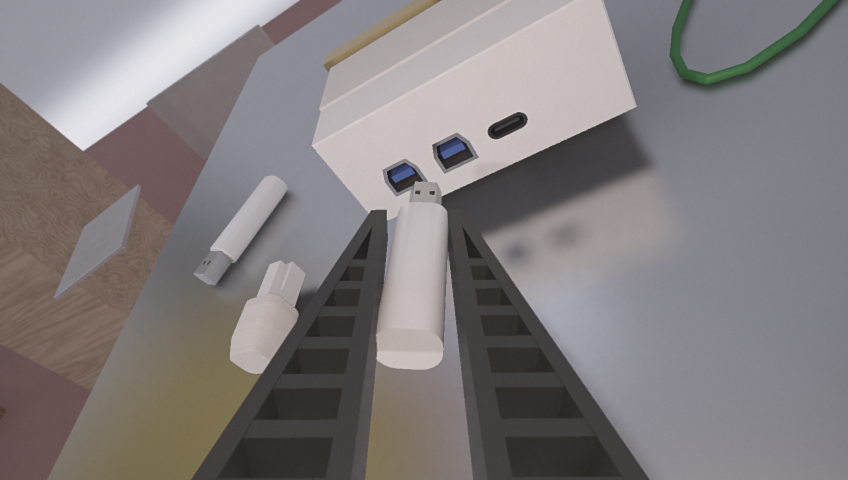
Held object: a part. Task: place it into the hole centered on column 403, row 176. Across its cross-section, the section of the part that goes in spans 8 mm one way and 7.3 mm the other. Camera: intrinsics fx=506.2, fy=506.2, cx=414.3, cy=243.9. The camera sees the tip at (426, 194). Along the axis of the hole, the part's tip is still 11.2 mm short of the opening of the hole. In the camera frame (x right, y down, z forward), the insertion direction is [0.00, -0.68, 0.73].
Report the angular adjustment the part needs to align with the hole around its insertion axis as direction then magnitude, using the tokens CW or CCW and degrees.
CCW 30

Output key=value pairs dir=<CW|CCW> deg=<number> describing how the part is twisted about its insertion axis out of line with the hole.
dir=CW deg=30

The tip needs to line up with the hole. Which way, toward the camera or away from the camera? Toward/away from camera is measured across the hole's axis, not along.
away

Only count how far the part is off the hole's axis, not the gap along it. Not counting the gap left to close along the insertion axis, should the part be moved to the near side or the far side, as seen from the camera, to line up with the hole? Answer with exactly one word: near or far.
far

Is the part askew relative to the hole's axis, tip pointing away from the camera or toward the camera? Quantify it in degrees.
8° away

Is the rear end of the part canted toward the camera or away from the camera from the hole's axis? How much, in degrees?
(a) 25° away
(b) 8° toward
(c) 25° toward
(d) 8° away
b
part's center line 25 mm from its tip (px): (419, 251)
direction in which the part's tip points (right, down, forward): [0.08, -0.58, 0.81]
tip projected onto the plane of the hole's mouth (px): (425, 169)
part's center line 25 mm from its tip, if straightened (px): (428, 263)
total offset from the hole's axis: 7 mm
